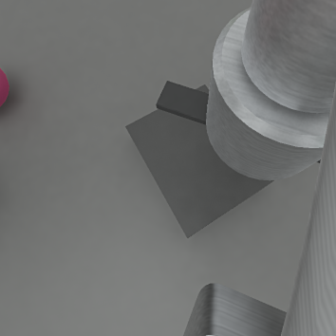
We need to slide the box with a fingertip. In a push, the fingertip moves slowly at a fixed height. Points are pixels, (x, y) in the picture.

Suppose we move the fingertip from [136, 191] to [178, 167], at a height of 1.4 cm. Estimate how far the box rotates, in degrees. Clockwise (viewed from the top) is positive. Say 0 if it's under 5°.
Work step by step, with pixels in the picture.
In the picture, it goes mostly right.
The center of mass is at [196, 156].
The push's line passes through the center of mass.
Pushing right, through the center of mass, slides it with almost no turn.
Answer: 0
